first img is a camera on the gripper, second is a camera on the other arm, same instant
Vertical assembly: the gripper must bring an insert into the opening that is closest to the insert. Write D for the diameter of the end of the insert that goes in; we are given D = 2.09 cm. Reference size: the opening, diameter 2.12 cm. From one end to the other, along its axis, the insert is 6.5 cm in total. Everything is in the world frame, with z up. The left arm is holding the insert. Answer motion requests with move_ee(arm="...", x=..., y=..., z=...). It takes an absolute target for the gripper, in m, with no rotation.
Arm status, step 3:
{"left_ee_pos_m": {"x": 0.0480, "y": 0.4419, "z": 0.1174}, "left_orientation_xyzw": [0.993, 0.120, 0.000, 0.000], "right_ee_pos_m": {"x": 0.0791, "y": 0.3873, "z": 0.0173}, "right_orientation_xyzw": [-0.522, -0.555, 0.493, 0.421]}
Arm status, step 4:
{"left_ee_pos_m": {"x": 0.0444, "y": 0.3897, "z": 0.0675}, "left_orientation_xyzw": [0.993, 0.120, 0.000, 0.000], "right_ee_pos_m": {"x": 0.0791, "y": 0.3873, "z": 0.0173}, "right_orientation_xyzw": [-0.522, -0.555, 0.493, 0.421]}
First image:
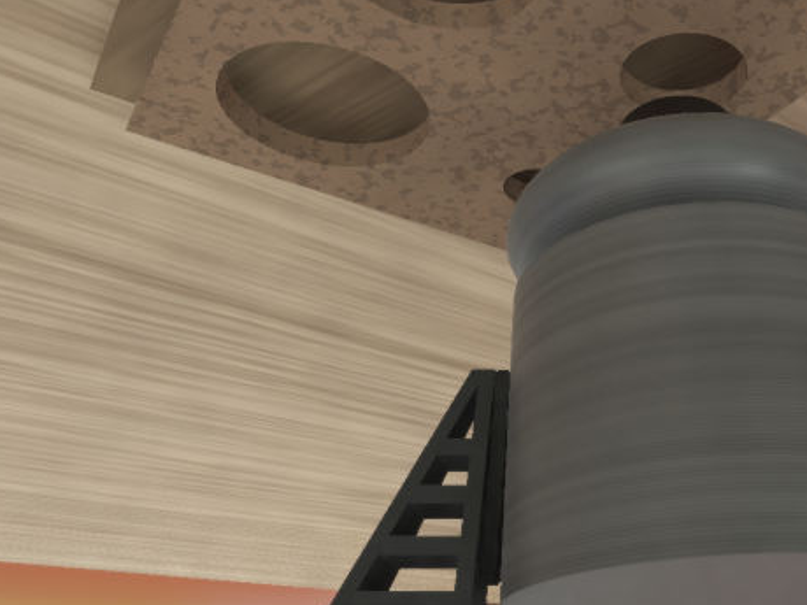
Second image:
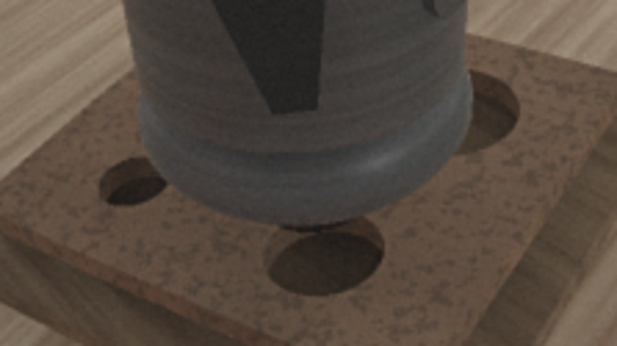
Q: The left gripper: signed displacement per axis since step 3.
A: {"x": -0.0036, "y": -0.0522, "z": -0.0499}
